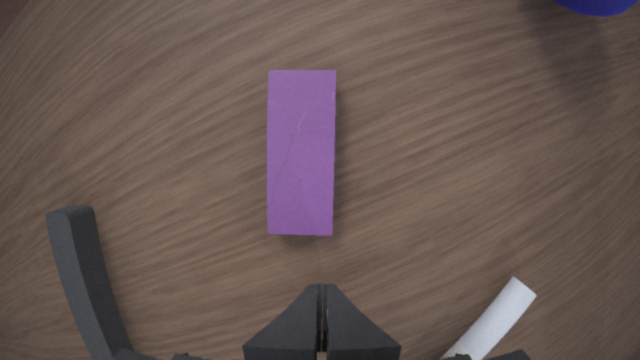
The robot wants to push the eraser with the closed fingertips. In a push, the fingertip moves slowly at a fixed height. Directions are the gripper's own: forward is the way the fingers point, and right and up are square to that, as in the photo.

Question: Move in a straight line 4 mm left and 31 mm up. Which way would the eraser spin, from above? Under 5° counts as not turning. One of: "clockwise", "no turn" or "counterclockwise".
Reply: no turn

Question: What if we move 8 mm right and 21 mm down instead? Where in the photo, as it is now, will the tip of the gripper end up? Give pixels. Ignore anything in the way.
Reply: (339, 334)
